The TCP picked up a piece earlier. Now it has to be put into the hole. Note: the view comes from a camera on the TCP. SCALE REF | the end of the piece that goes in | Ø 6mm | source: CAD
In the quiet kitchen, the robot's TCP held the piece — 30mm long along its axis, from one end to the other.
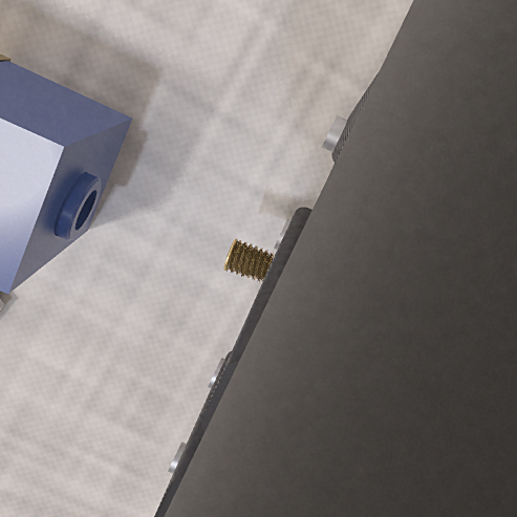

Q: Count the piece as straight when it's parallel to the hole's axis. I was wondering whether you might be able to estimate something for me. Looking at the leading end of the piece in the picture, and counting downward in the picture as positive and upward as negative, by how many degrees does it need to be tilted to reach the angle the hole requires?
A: -4°
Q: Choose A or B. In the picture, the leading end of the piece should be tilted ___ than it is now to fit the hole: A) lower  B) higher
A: B
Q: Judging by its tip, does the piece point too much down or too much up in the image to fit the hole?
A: down
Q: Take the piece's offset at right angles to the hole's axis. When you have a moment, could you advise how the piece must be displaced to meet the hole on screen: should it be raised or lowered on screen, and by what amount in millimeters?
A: Lowered, 2.8 mm
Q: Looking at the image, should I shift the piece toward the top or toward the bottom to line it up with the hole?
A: Shift it toward the bottom of the image.
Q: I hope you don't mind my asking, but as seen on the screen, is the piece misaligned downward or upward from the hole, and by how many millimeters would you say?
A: Upward, 2.8 mm
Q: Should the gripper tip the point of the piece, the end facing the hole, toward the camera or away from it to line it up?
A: Toward the camera
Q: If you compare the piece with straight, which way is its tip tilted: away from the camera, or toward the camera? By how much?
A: Away from the camera, 7 degrees
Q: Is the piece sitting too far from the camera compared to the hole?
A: No
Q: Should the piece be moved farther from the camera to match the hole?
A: Yes
